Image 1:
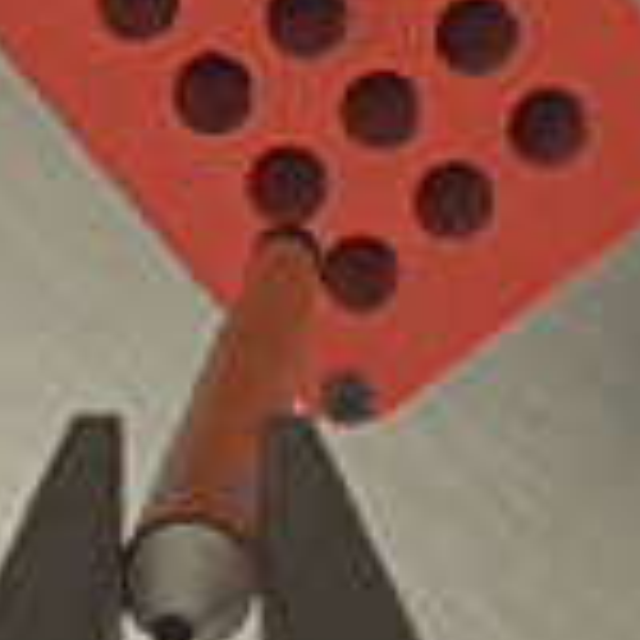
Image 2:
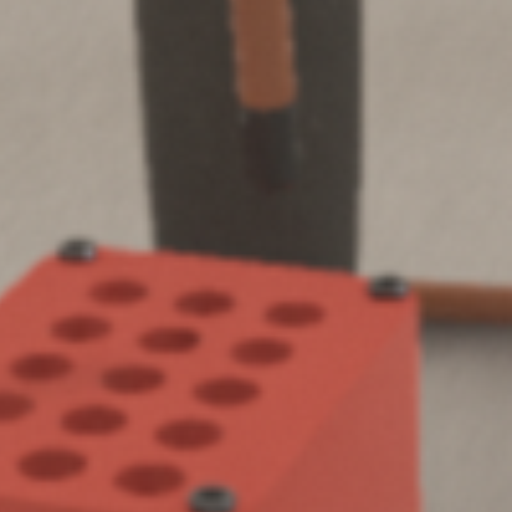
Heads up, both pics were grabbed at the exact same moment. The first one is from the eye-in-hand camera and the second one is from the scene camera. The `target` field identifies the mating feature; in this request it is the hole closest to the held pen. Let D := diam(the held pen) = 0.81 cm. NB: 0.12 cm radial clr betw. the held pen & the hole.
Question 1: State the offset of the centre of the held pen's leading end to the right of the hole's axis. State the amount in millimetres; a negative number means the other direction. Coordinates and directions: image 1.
-1.2
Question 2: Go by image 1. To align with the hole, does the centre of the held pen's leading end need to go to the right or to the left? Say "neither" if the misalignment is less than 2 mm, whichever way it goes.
neither
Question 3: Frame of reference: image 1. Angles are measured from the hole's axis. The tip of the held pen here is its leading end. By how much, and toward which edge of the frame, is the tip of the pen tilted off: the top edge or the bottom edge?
6° toward the bottom edge
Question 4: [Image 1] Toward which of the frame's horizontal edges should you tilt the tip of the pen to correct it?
Toward the top edge
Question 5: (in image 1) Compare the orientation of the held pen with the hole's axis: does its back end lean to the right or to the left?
left
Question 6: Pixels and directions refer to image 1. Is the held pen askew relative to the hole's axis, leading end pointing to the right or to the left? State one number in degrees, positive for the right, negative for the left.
5
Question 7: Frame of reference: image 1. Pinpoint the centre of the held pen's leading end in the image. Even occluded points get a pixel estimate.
(287, 256)
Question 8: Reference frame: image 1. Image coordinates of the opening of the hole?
(287, 185)
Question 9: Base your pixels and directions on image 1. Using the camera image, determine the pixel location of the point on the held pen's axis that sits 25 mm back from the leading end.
(276, 291)
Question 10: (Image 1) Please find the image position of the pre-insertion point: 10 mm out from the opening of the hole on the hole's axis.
(290, 202)
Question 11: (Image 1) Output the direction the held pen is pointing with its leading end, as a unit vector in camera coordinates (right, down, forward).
[0.09, -0.20, 0.98]
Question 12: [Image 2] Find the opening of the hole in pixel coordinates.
(261, 351)
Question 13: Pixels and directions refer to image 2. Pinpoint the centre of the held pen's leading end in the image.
(273, 181)
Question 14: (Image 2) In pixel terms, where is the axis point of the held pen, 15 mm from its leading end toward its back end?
(266, 91)
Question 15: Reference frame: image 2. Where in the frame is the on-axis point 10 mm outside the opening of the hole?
(259, 290)
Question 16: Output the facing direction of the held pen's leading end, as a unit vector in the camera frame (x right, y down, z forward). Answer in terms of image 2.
[0.08, 0.92, 0.38]
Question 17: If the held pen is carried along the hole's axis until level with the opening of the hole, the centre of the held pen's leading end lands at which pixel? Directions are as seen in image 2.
(279, 350)
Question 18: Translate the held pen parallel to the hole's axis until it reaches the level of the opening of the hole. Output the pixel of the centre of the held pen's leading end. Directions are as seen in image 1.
(278, 204)
